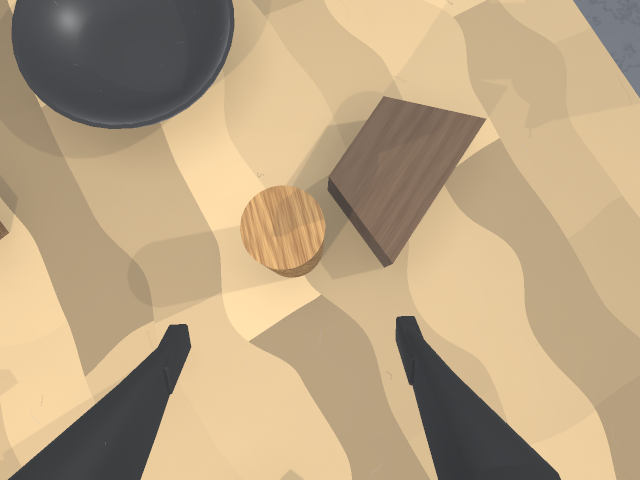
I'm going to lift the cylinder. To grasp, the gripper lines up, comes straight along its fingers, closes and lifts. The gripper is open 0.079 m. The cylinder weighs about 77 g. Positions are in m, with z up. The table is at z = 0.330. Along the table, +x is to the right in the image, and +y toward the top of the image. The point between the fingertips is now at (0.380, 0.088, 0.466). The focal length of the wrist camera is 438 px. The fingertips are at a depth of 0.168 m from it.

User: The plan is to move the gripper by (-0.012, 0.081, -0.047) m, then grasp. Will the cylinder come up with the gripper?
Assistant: No

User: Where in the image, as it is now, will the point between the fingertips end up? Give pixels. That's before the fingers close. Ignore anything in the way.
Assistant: (275, 165)
